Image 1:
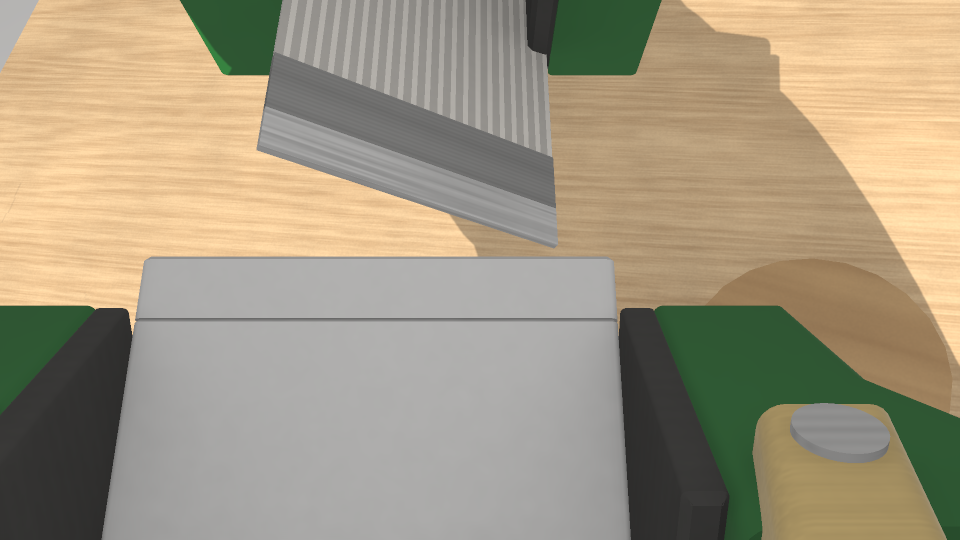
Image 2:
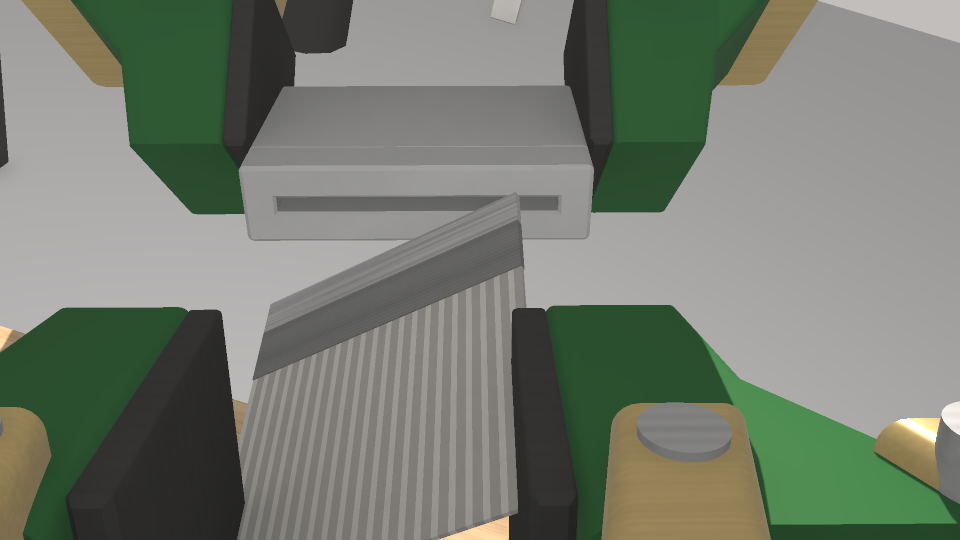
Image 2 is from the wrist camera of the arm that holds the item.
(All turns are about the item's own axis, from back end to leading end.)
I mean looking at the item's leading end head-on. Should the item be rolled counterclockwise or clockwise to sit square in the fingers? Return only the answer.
counterclockwise
